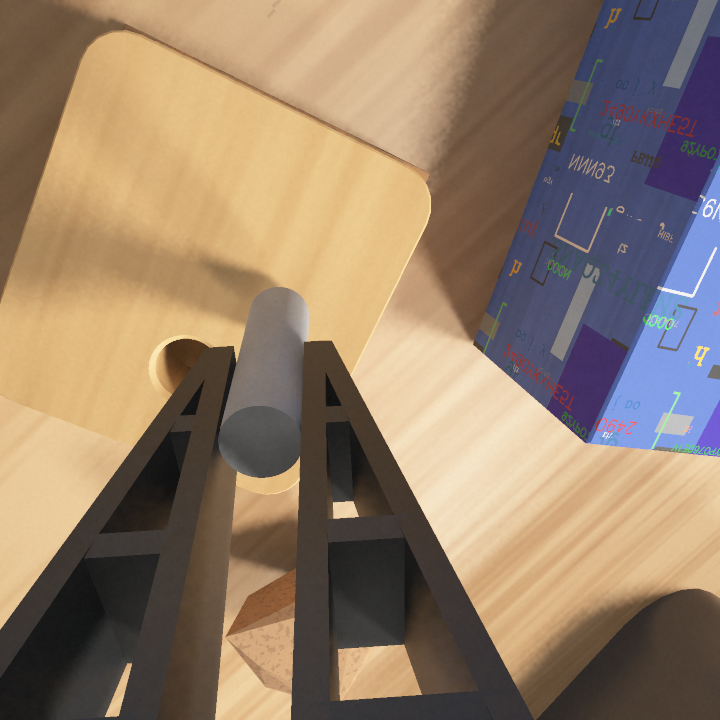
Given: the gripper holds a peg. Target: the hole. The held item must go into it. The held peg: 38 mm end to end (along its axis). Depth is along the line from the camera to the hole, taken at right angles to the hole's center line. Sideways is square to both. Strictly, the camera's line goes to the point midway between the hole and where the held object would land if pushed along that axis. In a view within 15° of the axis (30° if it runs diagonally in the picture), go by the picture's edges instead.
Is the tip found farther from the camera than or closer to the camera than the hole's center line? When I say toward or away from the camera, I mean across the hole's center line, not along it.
closer

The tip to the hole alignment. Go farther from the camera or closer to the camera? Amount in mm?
15 mm farther

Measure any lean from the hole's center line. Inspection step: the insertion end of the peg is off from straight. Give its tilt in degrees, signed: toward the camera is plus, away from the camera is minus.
6°

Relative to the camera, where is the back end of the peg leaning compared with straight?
Away from the camera
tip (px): (279, 314)
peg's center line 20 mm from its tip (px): (271, 370)
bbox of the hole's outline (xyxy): [154, 340, 219, 400]
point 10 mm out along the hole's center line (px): (176, 393)
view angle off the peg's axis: 22°
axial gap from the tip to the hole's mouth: 3 mm
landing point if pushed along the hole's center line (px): (280, 309)
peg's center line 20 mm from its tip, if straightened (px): (273, 354)
